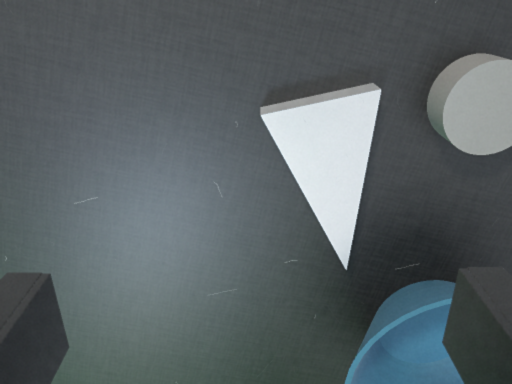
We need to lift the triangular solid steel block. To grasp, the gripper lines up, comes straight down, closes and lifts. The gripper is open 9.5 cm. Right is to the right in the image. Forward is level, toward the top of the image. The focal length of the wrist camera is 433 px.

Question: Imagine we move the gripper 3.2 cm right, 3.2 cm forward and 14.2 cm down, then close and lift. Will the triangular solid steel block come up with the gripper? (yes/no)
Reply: no
